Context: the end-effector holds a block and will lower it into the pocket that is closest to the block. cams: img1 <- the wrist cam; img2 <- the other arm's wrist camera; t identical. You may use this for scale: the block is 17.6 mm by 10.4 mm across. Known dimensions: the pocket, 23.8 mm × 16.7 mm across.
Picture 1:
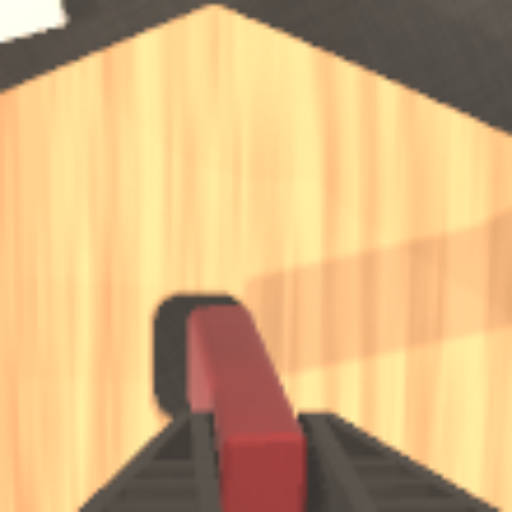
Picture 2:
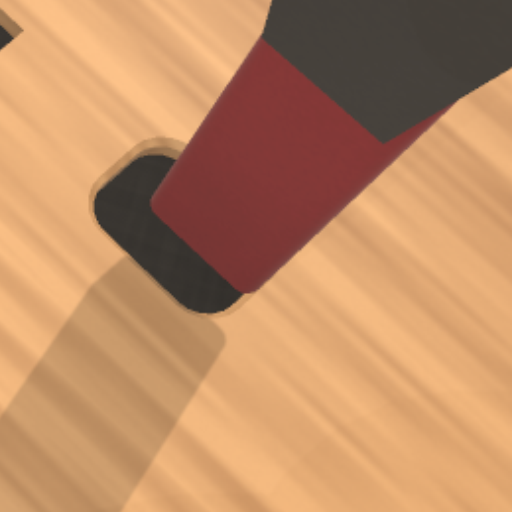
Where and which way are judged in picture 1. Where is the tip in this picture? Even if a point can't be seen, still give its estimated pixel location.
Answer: (219, 356)

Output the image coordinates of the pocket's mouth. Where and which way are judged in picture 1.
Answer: (201, 360)

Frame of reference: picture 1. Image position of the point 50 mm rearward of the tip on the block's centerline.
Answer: (252, 463)

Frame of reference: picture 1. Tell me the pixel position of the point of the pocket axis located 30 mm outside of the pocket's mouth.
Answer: (206, 415)

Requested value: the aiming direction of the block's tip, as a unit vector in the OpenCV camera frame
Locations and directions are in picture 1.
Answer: [-0.04, -0.24, 0.97]

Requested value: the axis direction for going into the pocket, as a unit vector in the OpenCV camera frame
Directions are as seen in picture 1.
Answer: [0.00, -0.23, 0.97]

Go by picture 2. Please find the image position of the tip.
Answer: (221, 227)

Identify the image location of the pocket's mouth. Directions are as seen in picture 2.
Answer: (185, 225)

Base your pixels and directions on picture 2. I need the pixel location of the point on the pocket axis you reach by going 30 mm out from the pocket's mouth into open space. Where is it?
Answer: (269, 122)

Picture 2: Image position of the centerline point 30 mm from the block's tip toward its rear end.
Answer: (310, 122)

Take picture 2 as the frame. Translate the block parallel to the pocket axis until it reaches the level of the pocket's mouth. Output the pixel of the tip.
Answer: (193, 258)

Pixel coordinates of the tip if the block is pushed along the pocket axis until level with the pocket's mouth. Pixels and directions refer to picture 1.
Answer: (217, 339)

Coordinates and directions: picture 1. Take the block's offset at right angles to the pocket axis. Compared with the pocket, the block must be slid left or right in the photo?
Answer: Left

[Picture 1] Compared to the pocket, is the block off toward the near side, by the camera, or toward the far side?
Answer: Toward the near side, 3.6 mm.

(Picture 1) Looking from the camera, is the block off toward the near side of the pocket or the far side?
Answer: Near side

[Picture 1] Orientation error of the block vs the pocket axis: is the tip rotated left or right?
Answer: left

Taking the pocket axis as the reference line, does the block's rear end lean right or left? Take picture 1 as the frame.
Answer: right

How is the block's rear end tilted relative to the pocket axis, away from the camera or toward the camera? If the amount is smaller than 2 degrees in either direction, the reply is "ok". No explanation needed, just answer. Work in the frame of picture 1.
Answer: ok

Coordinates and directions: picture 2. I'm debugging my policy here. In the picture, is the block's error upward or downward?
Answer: Downward

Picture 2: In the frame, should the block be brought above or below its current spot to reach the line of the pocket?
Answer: Above
